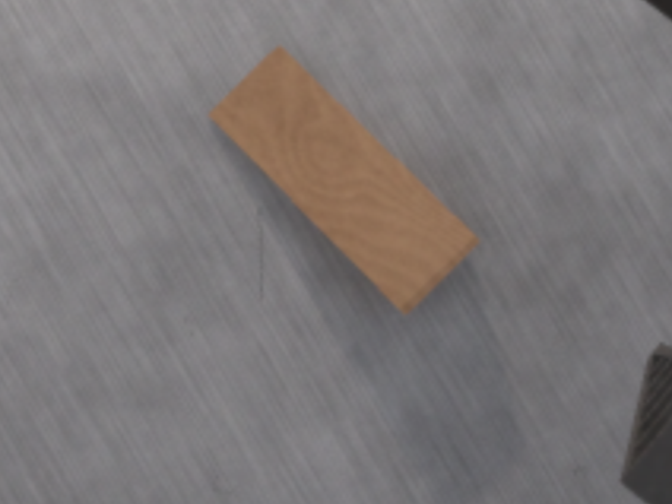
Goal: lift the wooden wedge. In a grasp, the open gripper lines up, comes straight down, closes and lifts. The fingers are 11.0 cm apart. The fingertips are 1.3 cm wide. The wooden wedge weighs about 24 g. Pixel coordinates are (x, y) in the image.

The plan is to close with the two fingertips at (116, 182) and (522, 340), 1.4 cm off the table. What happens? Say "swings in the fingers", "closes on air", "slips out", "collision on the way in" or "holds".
slips out
